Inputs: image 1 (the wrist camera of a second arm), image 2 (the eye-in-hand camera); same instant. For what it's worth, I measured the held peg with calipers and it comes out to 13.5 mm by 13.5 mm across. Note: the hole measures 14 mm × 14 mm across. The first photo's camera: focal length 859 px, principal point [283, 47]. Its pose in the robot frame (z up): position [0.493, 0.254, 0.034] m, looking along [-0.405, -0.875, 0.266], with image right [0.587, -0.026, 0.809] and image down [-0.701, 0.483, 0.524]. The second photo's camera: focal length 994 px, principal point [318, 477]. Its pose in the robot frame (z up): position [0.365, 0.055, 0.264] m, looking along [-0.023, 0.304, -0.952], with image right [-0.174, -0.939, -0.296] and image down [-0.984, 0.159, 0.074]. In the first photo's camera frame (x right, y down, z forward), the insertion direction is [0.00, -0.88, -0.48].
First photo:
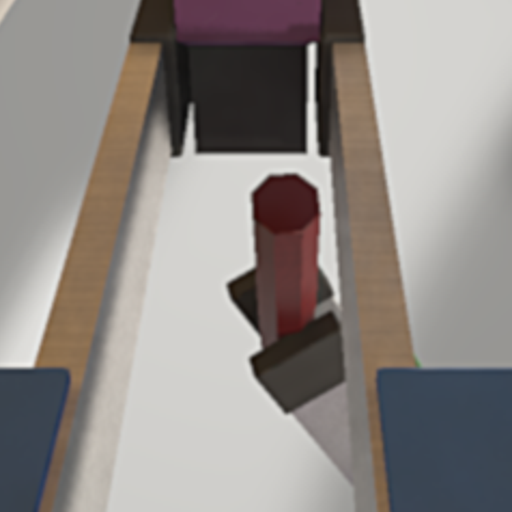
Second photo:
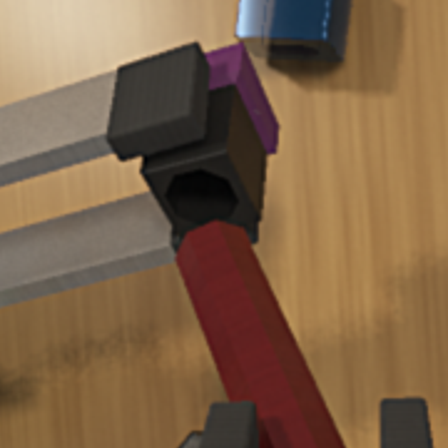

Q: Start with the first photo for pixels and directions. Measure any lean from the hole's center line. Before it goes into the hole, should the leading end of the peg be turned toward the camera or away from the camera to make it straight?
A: away
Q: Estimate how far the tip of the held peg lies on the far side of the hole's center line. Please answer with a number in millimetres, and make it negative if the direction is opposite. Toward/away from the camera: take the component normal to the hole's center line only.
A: +7
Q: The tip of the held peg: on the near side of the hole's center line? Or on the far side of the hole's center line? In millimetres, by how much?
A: 7 mm to the far side
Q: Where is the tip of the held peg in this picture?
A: [285, 202]
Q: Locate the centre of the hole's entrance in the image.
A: [253, 124]
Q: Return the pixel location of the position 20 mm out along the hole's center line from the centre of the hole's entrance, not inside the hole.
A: [254, 213]
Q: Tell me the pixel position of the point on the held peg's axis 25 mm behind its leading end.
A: [285, 259]
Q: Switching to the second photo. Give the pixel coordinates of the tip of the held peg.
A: [213, 254]
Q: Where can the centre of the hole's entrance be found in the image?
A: [201, 198]
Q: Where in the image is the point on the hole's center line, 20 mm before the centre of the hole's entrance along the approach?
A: [191, 270]
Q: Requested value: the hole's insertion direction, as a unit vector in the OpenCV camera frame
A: [0.03, -0.84, 0.54]
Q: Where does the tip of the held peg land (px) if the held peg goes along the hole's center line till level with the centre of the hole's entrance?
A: [224, 167]
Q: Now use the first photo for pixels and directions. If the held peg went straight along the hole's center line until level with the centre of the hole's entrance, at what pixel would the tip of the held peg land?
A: [285, 101]
